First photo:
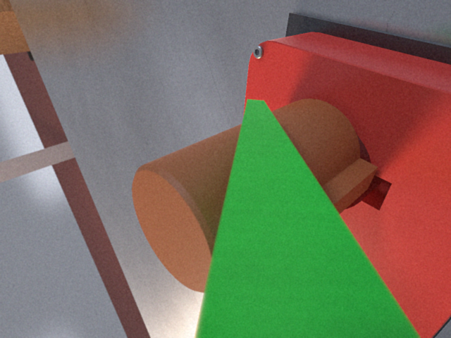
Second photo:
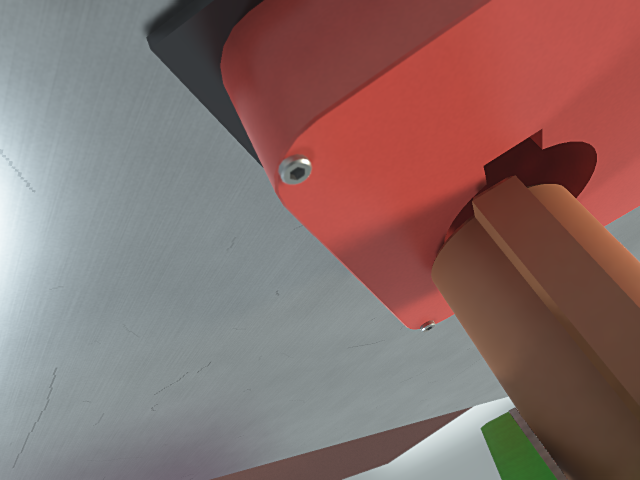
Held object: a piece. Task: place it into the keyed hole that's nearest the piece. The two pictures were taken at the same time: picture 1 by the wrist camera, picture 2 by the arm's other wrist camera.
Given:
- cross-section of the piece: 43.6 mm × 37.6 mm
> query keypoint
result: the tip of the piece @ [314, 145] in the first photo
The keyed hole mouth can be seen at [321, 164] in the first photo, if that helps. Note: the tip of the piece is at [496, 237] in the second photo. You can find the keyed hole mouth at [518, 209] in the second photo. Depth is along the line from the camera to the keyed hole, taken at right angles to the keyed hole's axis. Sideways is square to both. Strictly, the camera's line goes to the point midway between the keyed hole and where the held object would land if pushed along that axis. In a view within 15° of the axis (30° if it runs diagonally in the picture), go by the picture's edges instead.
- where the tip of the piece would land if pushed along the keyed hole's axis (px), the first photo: [316, 144]
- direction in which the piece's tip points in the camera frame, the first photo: [0.72, -0.37, 0.59]
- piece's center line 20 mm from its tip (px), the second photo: [549, 303]
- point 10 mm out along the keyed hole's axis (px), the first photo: [307, 173]
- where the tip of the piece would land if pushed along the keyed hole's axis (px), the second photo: [493, 233]
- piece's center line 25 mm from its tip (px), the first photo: [274, 169]
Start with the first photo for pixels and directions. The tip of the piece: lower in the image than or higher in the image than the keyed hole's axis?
higher
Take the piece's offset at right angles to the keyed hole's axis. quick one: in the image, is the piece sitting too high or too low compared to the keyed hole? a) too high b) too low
a
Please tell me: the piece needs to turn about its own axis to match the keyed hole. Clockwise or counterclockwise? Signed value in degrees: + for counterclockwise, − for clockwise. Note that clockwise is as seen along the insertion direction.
2
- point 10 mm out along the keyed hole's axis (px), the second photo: [546, 241]
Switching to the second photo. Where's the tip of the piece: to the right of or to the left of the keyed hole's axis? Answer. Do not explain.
left
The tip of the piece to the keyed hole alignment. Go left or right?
right
